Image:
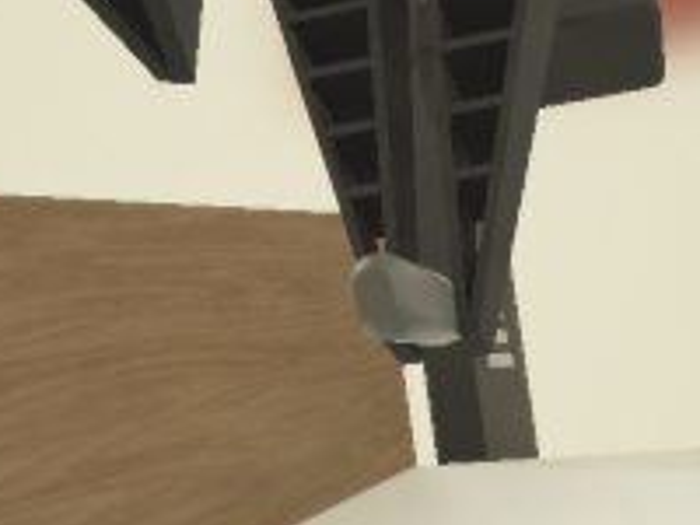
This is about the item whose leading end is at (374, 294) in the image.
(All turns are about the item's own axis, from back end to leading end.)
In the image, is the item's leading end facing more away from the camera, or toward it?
Toward

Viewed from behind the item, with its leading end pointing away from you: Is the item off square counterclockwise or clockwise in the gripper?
Clockwise

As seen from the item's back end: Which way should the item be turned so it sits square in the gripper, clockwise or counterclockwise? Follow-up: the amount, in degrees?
6° counterclockwise
